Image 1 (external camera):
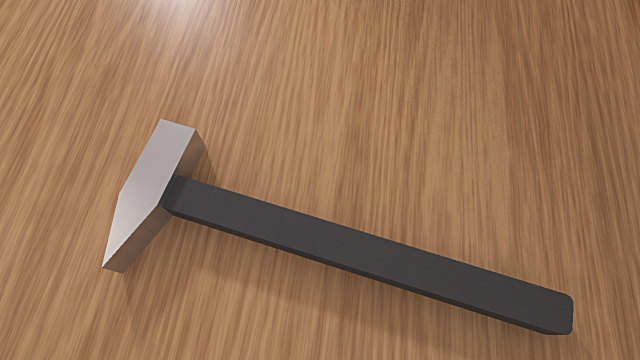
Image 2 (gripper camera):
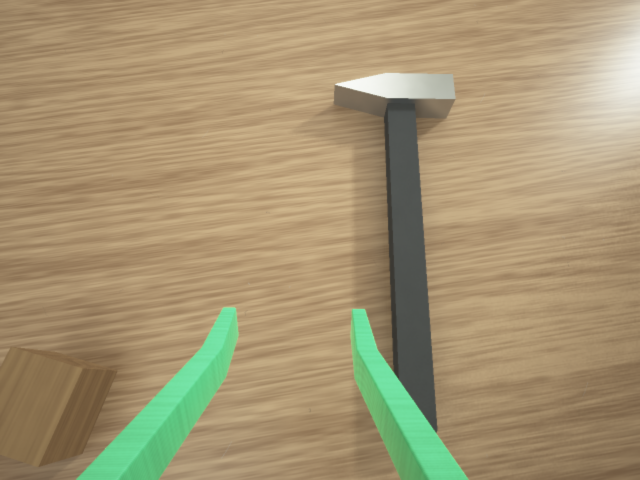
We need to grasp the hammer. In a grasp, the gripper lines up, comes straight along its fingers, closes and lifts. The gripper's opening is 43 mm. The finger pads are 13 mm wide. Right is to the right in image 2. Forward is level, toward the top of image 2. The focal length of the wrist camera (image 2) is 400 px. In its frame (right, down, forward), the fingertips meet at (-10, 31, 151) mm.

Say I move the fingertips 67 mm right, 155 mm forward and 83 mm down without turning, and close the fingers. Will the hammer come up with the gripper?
Yes.

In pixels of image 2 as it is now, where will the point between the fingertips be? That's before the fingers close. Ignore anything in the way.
(400, 117)

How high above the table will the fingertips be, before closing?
15 mm
